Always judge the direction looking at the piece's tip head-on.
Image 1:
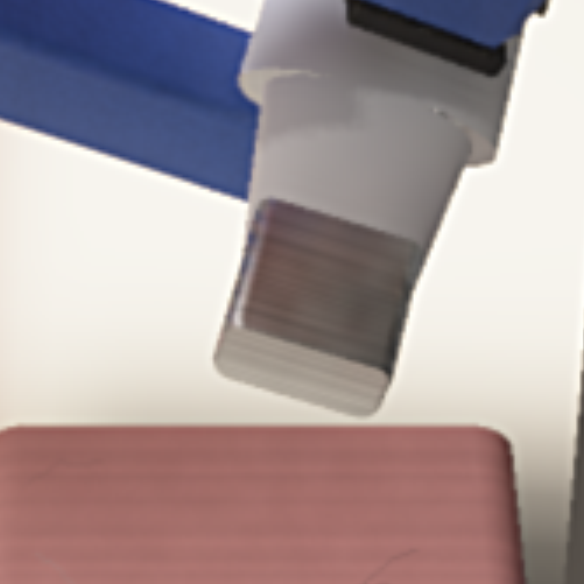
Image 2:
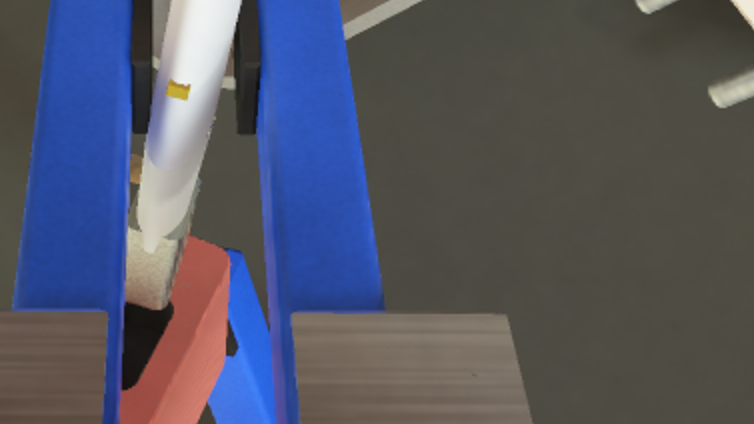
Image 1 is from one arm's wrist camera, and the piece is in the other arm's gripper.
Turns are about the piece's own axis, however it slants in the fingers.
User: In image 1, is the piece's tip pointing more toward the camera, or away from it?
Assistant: Toward

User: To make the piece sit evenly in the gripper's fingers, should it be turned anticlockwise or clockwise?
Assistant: Clockwise

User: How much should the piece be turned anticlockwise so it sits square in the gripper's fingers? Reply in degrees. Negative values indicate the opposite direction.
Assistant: -13
